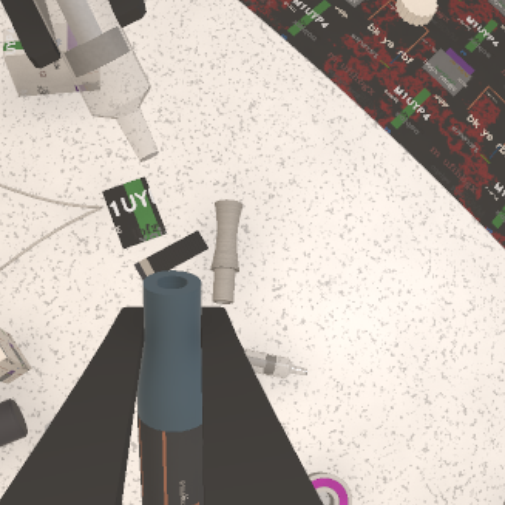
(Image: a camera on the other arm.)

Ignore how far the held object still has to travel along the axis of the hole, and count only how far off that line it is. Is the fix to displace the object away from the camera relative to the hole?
No
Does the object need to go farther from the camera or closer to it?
Closer to the camera, by 3.5 mm.
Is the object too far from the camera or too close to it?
Too far from the camera, by 3.5 mm.
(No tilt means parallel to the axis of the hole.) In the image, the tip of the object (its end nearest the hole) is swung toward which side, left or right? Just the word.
right
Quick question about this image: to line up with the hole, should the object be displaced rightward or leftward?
It should be displaced rightward.
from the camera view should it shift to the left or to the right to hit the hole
to the right
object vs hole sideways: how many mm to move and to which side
4.7 mm, right
